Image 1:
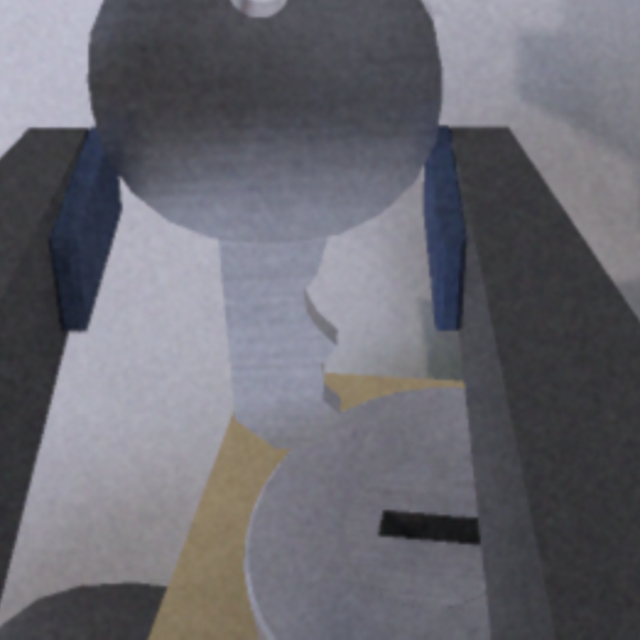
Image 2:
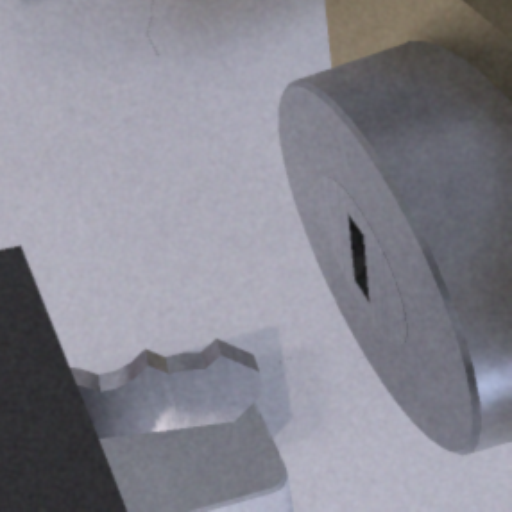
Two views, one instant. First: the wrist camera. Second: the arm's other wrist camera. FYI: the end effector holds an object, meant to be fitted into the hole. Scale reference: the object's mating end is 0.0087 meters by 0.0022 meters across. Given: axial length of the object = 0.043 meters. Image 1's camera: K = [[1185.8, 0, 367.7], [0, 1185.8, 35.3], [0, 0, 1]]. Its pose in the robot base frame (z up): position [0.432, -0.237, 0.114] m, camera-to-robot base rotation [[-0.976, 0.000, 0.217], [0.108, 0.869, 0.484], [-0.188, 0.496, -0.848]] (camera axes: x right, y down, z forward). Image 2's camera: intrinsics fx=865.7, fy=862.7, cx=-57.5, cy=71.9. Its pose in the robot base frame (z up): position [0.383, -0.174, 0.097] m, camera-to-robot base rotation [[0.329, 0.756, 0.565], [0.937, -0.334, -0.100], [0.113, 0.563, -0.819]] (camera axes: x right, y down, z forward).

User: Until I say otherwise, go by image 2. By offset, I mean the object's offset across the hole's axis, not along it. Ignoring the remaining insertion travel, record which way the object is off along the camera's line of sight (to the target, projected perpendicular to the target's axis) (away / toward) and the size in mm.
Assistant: Away, 8.1 mm

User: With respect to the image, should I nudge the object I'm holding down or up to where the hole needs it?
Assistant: up

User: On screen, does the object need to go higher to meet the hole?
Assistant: Yes

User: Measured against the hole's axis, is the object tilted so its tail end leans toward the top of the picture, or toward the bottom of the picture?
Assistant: Up

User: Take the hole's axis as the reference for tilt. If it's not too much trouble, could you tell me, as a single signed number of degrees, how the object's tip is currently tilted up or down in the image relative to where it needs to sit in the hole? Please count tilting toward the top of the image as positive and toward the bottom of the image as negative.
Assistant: -9°

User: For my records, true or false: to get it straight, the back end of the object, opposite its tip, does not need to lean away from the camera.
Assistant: True

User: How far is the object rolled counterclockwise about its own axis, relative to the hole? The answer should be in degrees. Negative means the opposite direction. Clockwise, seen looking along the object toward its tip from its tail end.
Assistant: 12

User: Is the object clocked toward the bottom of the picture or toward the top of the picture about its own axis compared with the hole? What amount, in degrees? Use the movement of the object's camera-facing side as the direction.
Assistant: 12° up
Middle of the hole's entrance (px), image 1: (433, 527)
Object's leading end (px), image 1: (293, 439)
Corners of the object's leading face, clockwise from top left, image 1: (278, 430), (310, 429), (309, 448), (276, 449)
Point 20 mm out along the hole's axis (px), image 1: (412, 349)
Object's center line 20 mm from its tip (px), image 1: (277, 219)
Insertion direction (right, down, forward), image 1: [0.11, 0.87, 0.48]
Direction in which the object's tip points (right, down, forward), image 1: [0.04, 0.93, 0.36]
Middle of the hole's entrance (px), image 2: (359, 258)
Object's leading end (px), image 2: (258, 373)
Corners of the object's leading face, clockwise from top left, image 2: (253, 354), (259, 372), (263, 393), (257, 375)
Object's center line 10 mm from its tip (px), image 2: (148, 389)
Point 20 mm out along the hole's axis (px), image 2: (132, 330)
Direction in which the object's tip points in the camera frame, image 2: [0.96, -0.21, -0.20]
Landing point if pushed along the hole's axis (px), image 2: (371, 339)
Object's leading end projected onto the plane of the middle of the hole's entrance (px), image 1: (310, 527)
